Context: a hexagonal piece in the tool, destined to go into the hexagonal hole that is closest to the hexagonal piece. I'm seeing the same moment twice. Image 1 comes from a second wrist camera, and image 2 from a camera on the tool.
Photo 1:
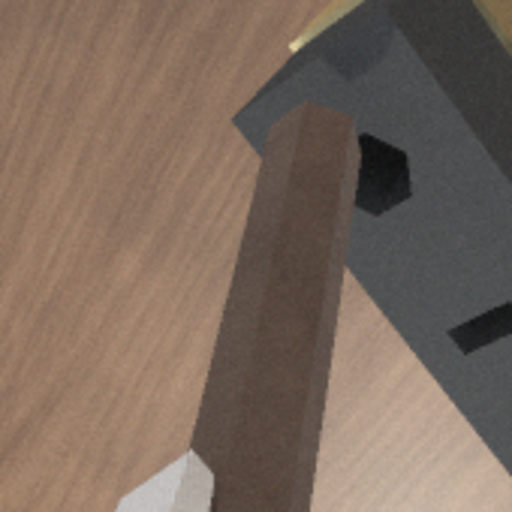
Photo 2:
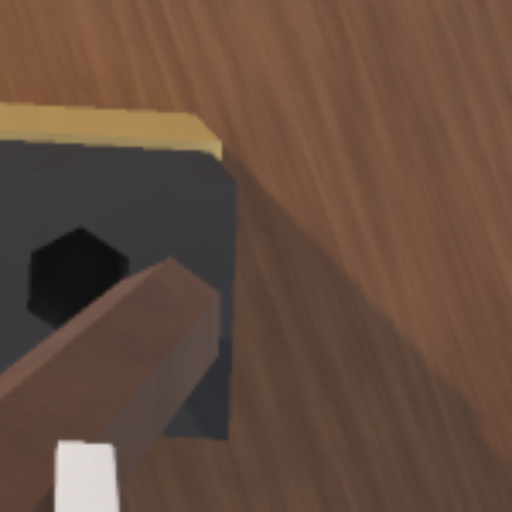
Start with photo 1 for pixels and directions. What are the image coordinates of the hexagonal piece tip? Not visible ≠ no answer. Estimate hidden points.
[316, 137]

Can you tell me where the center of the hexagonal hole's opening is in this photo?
[370, 175]

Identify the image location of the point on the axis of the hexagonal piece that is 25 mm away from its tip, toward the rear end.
[300, 219]

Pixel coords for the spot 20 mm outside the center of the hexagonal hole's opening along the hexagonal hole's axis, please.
[344, 218]

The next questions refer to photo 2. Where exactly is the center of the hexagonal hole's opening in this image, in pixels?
[78, 284]

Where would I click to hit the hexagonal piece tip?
[170, 315]

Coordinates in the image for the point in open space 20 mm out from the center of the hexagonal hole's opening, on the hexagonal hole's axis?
[77, 312]

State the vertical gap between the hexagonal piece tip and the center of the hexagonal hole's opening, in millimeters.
11

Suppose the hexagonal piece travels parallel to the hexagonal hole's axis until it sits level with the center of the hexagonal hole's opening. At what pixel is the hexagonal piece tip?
[165, 299]

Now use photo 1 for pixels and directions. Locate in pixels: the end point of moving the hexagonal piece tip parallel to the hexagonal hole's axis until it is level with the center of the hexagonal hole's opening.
[333, 115]

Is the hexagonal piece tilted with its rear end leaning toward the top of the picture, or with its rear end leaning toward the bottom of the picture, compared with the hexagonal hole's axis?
Down

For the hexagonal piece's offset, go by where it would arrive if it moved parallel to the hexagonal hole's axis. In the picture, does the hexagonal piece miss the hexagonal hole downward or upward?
It misses upward in the picture.

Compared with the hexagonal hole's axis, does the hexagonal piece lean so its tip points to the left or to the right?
Left

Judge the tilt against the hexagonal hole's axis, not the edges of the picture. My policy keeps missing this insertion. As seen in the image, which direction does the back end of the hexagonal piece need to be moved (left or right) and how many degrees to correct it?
Left, 10 degrees

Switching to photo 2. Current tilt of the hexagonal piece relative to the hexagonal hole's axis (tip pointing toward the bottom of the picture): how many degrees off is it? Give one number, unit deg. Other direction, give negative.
+1
